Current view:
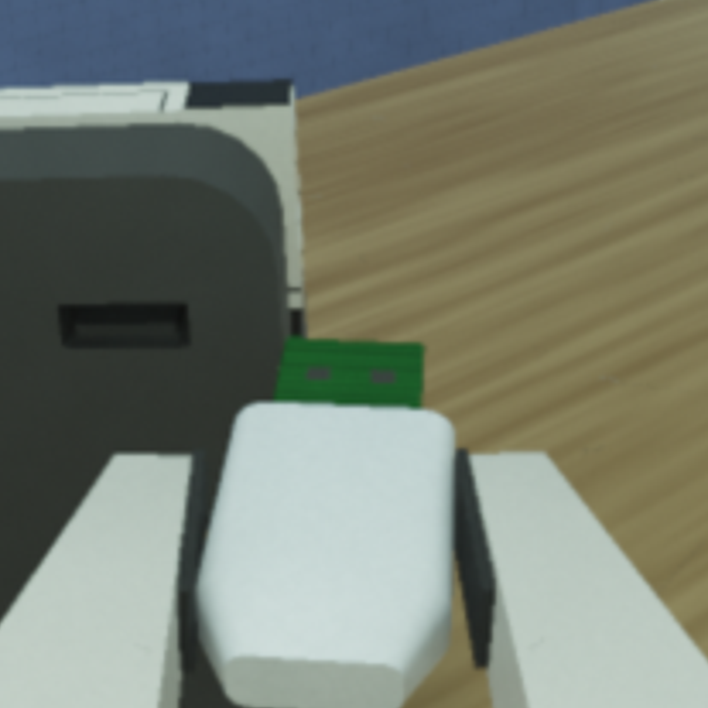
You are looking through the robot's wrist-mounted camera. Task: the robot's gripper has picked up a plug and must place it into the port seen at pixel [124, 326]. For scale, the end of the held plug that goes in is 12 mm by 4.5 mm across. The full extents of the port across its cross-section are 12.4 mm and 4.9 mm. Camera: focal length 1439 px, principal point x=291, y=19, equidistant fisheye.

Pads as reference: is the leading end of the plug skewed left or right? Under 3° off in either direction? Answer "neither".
Right
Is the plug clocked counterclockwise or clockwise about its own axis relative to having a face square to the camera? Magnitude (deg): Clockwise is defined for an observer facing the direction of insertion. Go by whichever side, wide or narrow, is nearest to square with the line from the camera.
5° counterclockwise
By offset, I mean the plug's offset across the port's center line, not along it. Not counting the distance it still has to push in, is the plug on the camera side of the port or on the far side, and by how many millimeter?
On the camera side, 5 mm.
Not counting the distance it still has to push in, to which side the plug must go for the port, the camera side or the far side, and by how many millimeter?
To the far side, 5 mm.
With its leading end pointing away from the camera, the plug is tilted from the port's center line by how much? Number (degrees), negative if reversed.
-4
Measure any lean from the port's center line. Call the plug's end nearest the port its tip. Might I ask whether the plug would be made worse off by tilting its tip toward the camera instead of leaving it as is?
Yes
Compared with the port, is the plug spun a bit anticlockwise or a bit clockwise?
clockwise
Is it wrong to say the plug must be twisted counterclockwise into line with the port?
No
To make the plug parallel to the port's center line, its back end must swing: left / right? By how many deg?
3° right
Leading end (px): x=354, y=360
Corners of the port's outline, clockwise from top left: x=56, y=304, x=187, y=301, x=191, y=347, x=62, y=349
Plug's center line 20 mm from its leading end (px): x=337, y=504
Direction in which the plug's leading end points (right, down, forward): [0.10, -0.33, 0.94]
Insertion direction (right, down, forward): [0.03, -0.27, 0.96]
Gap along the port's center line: 9 mm
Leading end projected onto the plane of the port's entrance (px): x=354, y=310
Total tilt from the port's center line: 5°
